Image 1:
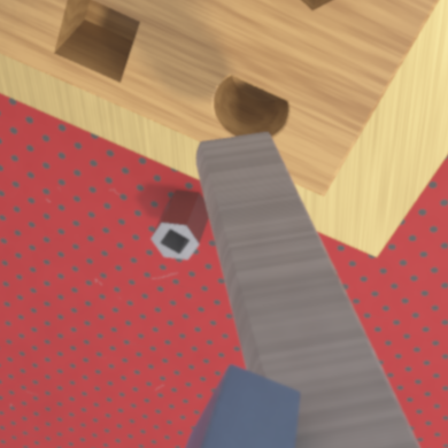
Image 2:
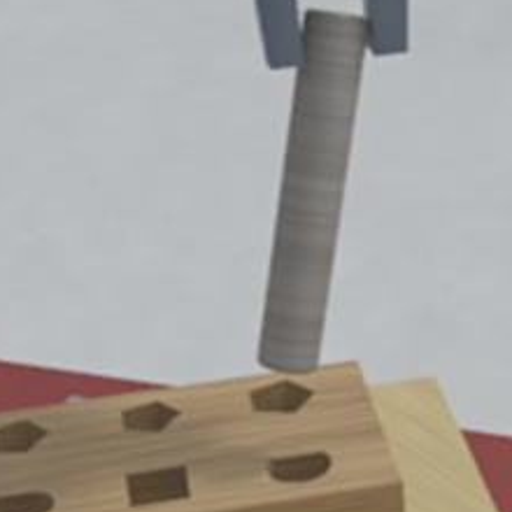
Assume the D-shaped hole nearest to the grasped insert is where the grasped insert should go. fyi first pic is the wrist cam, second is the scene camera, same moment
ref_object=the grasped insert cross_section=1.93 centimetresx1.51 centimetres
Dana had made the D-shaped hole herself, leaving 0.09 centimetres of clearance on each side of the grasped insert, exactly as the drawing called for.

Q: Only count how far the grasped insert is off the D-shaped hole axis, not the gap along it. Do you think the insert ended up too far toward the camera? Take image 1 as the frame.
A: Yes
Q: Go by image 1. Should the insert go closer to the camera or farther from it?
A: Farther
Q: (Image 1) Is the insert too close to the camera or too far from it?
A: Too close
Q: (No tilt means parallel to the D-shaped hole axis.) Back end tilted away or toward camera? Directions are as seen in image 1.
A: toward
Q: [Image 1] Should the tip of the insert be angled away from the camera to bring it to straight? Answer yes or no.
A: no
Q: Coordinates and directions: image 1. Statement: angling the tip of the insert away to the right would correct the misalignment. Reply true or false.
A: true
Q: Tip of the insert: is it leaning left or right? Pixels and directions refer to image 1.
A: Left.
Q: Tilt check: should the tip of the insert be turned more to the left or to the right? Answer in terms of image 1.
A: right
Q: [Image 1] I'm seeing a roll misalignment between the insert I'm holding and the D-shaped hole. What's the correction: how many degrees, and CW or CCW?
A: 27° CW
